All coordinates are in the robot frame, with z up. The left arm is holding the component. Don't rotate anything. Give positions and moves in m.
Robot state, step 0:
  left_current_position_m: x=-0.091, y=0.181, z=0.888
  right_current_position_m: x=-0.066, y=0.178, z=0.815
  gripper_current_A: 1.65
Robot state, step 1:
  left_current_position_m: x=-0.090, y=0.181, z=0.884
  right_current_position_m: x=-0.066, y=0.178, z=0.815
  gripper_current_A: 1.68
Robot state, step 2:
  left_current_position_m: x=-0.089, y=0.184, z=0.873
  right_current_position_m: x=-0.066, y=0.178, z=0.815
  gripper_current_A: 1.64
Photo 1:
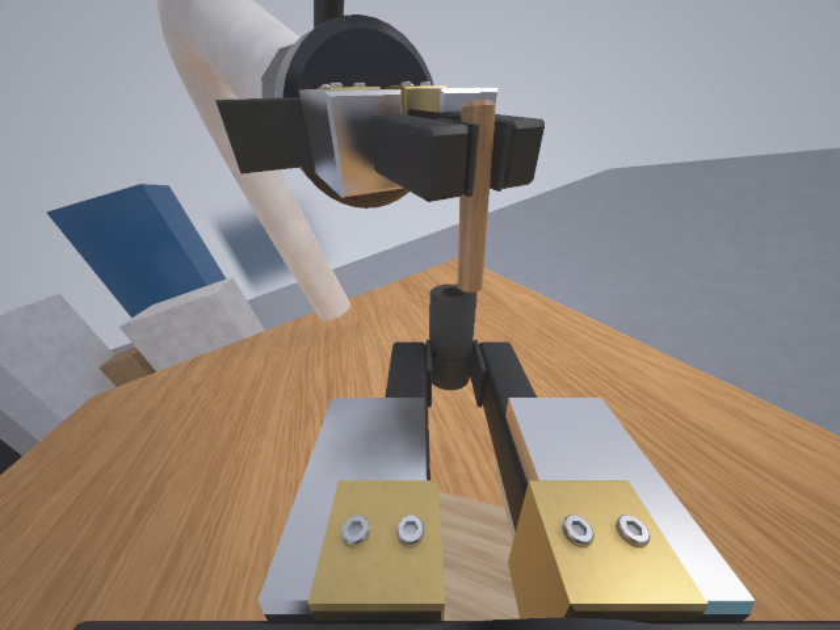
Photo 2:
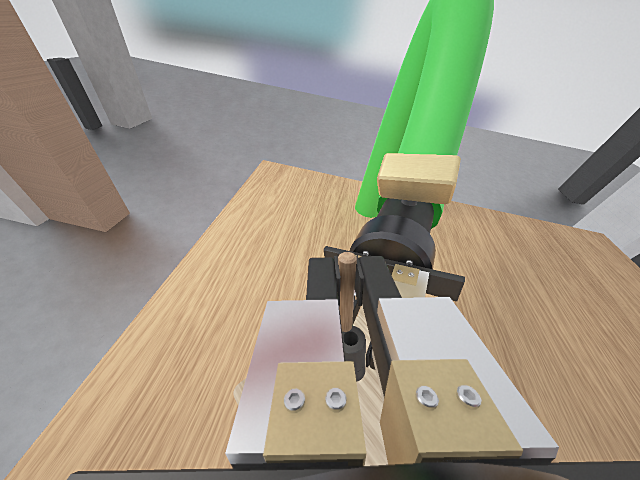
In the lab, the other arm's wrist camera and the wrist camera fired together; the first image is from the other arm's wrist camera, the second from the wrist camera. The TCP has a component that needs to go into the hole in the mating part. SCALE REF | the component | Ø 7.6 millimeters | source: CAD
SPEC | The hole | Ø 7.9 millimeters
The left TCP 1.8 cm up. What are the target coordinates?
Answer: x=-0.089, y=0.184, z=0.891
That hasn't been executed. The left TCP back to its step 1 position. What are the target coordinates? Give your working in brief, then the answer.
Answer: Now at x=-0.089, y=0.184, z=0.873
Move by x=-0.001, y=-0.003, z=0.011
x: -0.089 - 0.001 = -0.090
y: 0.184 - 0.003 = 0.181
z: 0.873 + 0.011 = 0.884
Answer: x=-0.090, y=0.181, z=0.884
